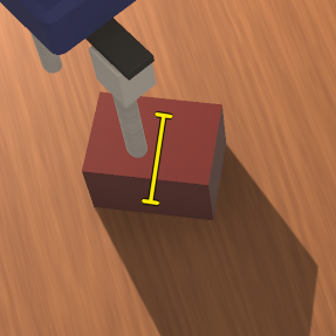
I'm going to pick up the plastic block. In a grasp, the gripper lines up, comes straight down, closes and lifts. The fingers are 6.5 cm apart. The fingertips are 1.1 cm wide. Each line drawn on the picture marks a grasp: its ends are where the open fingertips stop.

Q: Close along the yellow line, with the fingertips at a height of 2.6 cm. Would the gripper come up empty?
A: No.
